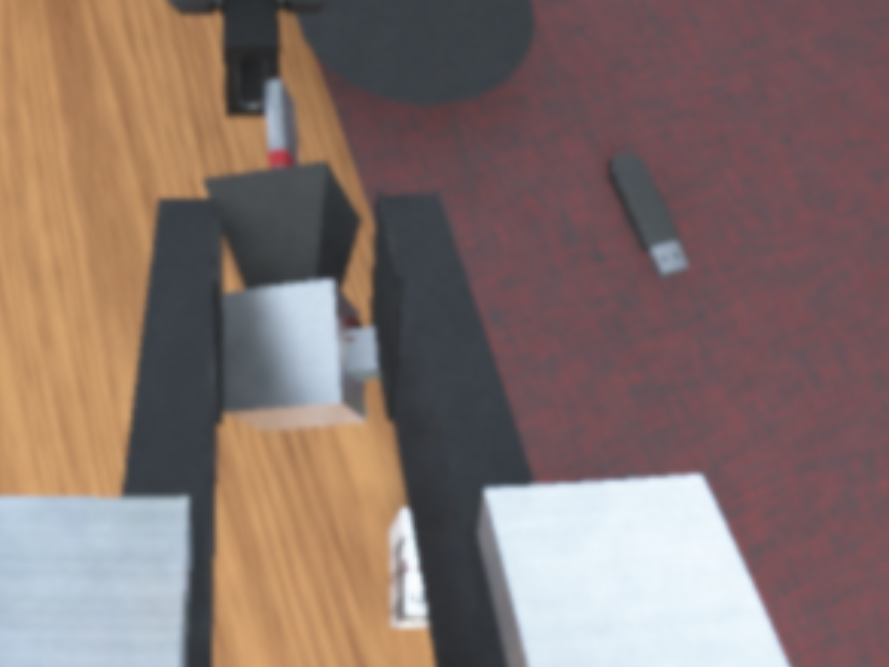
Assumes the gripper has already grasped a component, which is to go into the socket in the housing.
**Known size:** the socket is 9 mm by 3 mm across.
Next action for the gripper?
Tilt the component's back end 17 deg towards the camera, pivoting on its leading end. Twist it 16 deg clockwise, as seen from its back end. Shift the component 3.4 mm left. Then slide it straight in.
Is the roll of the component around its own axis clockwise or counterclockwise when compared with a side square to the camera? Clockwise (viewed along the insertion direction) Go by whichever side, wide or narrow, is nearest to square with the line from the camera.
counterclockwise
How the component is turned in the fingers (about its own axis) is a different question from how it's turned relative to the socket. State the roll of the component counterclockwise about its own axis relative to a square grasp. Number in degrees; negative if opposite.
16
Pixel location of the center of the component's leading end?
(279, 93)
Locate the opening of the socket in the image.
(252, 82)
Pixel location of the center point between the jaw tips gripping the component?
(298, 261)
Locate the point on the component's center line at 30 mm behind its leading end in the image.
(294, 332)
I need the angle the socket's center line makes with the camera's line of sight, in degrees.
47 deg
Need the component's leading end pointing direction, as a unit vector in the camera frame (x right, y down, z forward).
[-0.04, -0.95, 0.31]
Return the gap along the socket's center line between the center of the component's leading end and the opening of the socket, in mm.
1.8 mm
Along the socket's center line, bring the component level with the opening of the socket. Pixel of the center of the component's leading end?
(279, 82)
